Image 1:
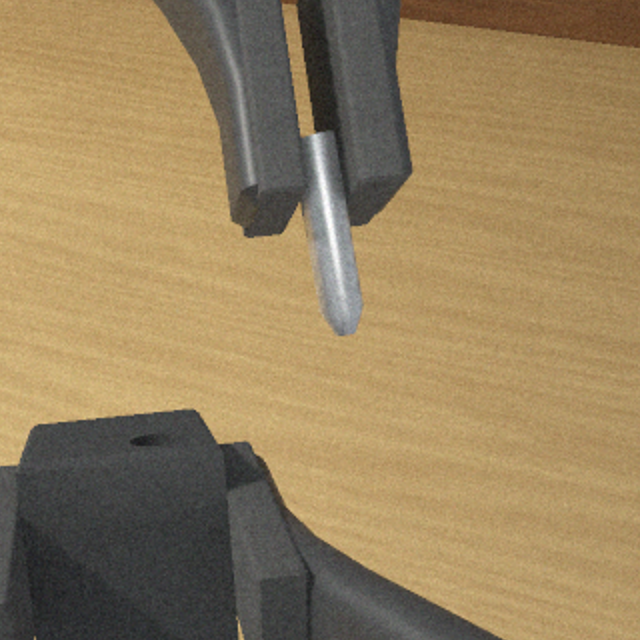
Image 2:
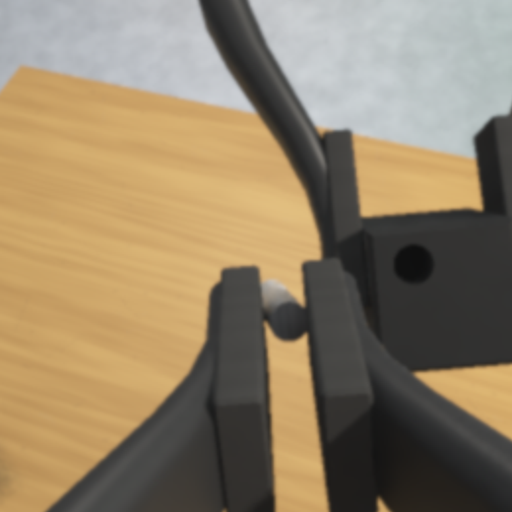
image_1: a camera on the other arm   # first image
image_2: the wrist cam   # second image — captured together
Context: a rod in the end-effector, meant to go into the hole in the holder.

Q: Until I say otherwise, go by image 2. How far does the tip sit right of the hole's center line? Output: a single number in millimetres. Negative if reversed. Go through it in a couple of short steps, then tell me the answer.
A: Tip at (269, 293), hole at (413, 264)
Gap along the axis ≈ 13.1 mm
Pushed straight in, it lands at (269, 284)
Its miss has a component of 144.4 px left
Scale that way ≈ 4.78 px/mm
Offset = 144.4 / 4.78 = 30.2 mm
So: -30.2

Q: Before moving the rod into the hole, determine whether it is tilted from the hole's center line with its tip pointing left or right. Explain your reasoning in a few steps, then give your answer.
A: Tip at (269, 293)
20 mm back along its center line: (281, 311)
If it were straight, that would be at (268, 311)
The difference has a component of 12.9 px right
At about 5.83 px/mm, that's 12.9 / 5.83 = 2.2 mm
Its rear end leans asin(2.2 / 20) = 6° that way, so its tip points left
So: Left

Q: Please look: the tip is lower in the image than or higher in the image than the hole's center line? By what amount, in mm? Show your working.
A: Tip at (269, 293), hole at (413, 264)
Gap along the axis ≈ 13.1 mm
Pushed straight in, it lands at (269, 284)
Its miss has a component of 19.8 px down in the image
Scale that way ≈ 4.76 px/mm
Offset = 19.8 / 4.76 = 4.2 mm
So: 4.2 mm lower
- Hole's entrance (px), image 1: (156, 439)
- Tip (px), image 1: (346, 333)
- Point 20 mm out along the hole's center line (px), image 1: (144, 311)
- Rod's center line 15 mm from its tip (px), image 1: (329, 236)
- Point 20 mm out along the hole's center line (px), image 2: (431, 277)
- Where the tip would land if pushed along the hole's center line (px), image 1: (350, 417)
